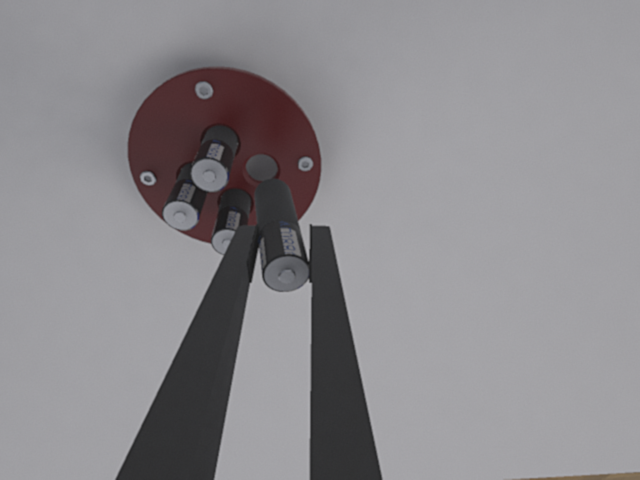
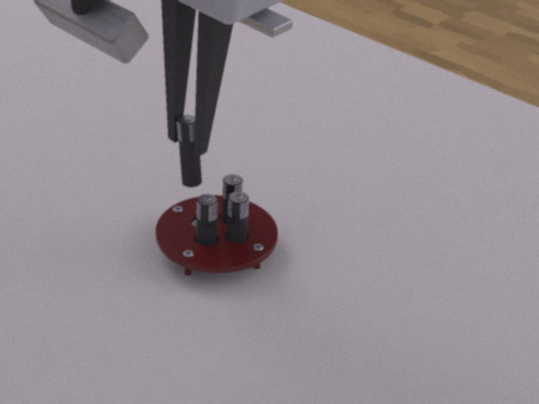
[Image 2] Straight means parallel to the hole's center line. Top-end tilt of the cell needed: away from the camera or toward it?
The top end needs tilting 4° toward the camera.

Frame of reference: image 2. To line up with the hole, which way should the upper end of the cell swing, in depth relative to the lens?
Toward the lens

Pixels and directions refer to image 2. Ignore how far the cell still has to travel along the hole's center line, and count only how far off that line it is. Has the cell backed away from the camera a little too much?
Yes

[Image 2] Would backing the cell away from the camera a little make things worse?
Yes

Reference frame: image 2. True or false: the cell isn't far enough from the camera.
False

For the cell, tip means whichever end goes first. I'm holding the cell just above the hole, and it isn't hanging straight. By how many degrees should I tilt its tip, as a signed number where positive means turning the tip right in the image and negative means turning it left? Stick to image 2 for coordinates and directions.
-4°

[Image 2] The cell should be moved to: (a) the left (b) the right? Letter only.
b
